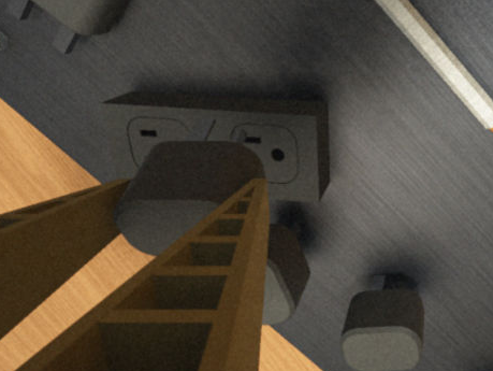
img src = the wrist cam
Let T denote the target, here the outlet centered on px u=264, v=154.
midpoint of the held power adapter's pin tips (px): (225, 132)
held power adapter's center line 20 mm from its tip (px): (209, 168)
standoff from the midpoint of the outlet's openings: 24.8 mm
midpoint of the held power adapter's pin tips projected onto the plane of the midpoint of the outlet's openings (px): (250, 114)

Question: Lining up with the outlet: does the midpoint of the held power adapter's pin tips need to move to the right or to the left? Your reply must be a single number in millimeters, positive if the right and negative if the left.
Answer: +4.2

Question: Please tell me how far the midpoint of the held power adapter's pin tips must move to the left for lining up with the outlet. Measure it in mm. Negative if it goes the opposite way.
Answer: -4.2

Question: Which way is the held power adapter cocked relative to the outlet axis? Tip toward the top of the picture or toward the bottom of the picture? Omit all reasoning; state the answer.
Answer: up

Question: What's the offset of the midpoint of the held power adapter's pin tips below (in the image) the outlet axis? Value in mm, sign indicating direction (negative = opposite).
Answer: -18.3

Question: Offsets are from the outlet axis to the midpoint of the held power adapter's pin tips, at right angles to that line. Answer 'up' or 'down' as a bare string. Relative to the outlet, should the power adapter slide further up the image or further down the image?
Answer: down
